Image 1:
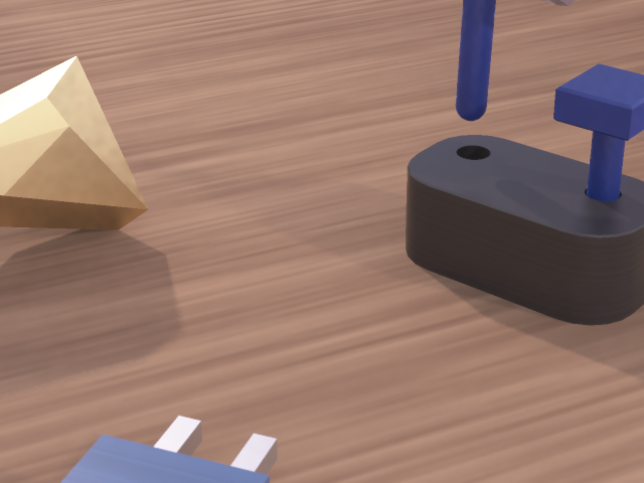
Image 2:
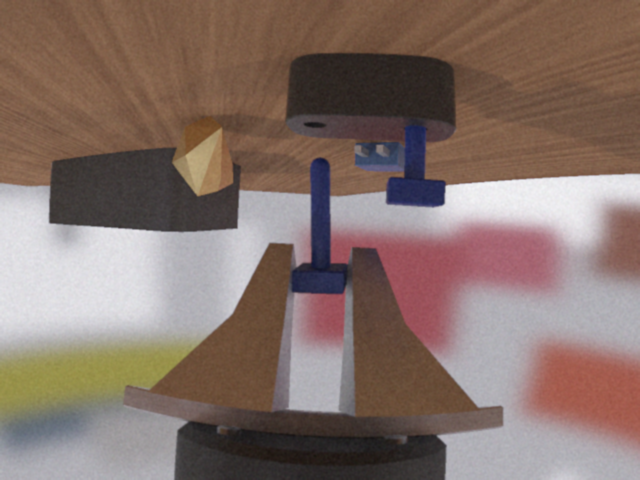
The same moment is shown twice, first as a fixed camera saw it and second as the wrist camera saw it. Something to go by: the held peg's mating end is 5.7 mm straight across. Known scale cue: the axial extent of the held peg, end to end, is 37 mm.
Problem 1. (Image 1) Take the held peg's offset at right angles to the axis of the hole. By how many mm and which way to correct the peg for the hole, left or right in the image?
0.9 mm right
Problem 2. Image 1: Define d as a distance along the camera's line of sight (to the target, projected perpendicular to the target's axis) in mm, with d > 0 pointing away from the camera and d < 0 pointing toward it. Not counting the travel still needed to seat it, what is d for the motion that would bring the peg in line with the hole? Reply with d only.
3.9
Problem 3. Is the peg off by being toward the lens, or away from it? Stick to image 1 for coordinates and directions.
Toward the lens, 3.9 mm.
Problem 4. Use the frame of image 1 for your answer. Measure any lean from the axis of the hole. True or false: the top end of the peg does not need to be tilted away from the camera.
False
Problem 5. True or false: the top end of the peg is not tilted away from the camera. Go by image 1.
True
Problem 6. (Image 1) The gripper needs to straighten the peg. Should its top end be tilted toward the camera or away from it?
away
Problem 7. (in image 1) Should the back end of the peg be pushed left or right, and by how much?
Left, 2°
